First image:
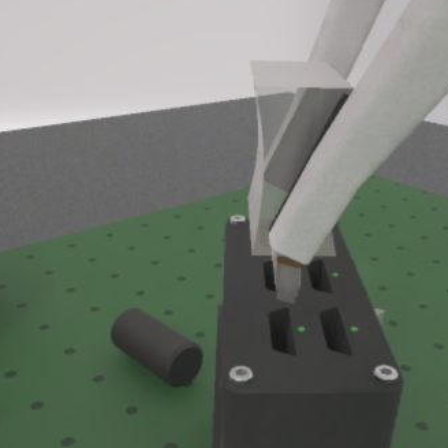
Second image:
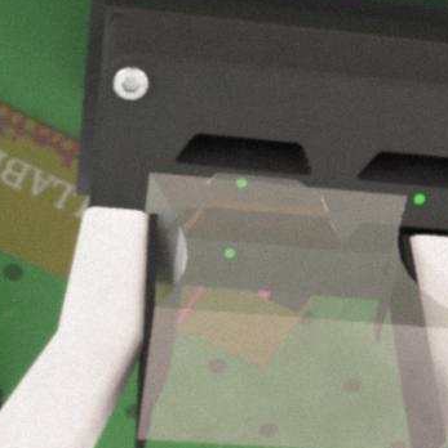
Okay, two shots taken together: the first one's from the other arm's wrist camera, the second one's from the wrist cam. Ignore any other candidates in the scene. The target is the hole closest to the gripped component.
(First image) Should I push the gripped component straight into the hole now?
Yes. It's lined up and straight, so guide it straight in.
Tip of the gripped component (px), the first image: (283, 287)
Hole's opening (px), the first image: (281, 330)
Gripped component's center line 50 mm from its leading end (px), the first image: (293, 104)
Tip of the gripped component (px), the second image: (255, 186)
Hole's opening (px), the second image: (246, 153)
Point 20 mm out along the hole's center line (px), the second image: (258, 199)
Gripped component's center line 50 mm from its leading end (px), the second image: (300, 352)
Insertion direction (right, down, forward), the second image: [-0.06, -0.44, 0.90]
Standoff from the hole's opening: 14.8 mm
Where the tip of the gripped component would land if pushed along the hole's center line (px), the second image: (246, 153)
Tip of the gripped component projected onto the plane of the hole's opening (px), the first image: (281, 330)

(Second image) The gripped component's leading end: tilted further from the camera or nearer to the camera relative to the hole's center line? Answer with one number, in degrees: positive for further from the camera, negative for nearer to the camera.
0
